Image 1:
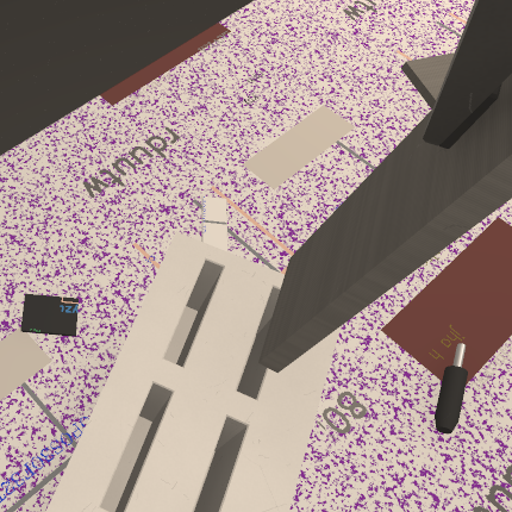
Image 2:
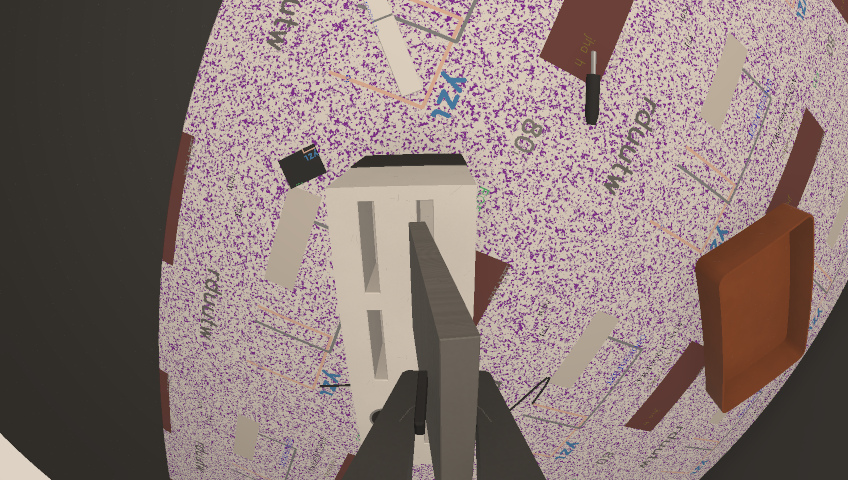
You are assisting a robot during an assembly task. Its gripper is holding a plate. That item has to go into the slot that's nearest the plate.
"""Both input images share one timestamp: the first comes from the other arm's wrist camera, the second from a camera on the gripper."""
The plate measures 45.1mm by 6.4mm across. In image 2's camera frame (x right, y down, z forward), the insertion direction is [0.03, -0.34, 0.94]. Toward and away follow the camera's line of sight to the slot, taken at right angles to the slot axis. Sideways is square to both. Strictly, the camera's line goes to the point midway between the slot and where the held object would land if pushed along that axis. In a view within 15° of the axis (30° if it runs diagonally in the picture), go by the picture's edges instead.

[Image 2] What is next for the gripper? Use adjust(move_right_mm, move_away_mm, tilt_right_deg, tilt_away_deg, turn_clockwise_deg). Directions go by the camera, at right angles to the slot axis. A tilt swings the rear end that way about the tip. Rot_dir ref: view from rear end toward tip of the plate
adjust(2.1, -2.6, -6, 7, 0)

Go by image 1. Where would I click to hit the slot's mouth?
[265, 339]

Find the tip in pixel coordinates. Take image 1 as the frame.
[283, 312]

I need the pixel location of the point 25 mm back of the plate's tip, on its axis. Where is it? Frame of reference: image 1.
[331, 269]

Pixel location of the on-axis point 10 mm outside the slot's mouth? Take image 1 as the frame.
[275, 328]

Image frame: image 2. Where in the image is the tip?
[418, 276]

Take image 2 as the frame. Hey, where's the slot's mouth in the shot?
[425, 249]

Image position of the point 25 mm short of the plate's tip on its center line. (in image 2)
[423, 299]

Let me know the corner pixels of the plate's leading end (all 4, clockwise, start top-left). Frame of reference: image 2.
[408, 222], [424, 221], [427, 325], [412, 326]

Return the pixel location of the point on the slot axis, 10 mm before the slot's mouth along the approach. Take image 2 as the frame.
[425, 257]

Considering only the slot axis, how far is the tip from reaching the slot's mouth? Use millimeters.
24.5 mm

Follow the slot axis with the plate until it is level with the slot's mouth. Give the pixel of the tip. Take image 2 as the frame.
[420, 253]

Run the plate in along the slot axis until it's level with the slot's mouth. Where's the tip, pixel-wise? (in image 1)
[257, 342]
